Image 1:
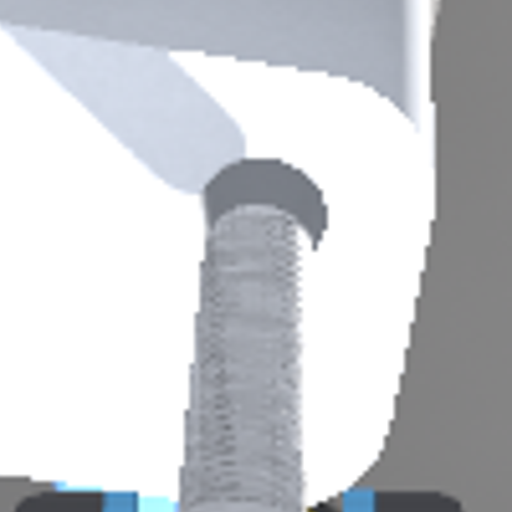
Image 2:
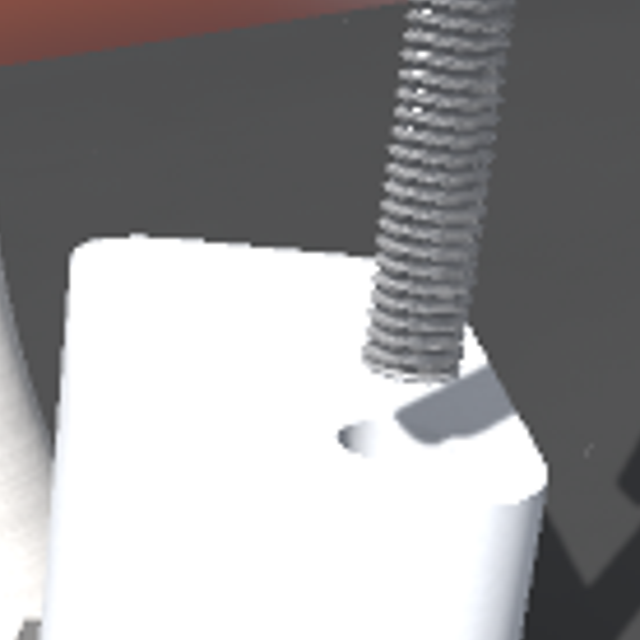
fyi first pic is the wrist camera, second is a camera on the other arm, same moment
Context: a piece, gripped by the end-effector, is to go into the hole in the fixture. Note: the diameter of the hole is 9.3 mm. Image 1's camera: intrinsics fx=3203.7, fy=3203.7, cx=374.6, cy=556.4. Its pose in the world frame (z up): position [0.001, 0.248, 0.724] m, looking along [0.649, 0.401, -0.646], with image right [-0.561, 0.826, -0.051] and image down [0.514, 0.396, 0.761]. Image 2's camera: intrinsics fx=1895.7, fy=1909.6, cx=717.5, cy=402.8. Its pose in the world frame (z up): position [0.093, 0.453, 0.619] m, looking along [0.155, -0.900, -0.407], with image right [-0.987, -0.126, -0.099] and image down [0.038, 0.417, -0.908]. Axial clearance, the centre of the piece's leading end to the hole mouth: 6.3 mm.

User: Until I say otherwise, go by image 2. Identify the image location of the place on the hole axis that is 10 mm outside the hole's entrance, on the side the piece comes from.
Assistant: (414, 322)
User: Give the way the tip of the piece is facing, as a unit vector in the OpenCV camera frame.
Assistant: [-0.19, 0.93, 0.32]
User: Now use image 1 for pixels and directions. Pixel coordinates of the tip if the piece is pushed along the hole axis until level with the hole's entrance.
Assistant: (261, 212)
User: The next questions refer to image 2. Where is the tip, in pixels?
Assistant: (410, 367)
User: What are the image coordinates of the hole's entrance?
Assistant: (396, 442)
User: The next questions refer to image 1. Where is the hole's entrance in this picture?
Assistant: (262, 216)
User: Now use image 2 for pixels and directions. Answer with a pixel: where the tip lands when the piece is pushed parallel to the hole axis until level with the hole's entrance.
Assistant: (400, 442)
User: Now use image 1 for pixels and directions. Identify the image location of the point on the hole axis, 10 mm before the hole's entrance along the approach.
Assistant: (258, 281)
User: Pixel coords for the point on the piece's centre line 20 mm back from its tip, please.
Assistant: (249, 395)
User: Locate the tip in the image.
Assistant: (258, 252)
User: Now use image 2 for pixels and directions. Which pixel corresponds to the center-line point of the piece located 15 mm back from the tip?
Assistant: (437, 180)
